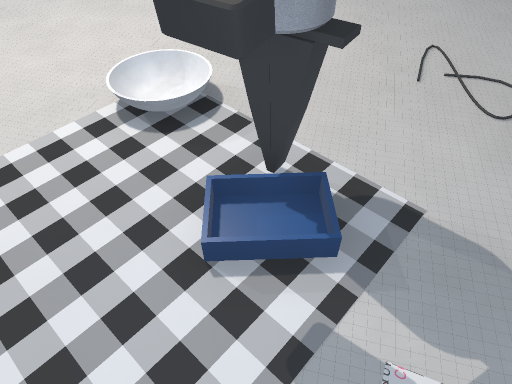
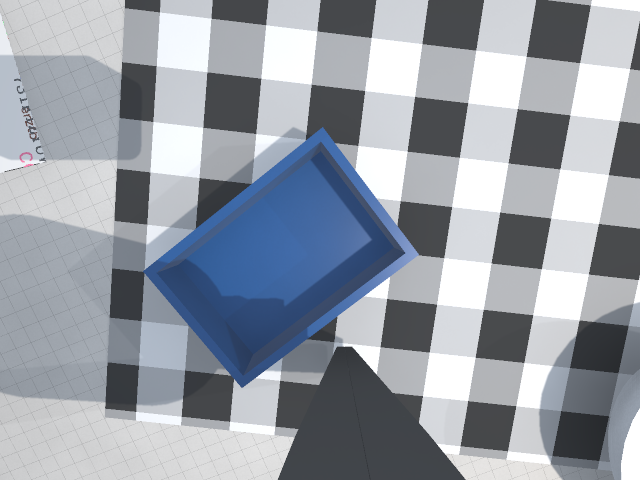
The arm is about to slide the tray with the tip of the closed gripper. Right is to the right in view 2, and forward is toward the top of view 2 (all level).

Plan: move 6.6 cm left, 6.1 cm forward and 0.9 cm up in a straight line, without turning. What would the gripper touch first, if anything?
The tray
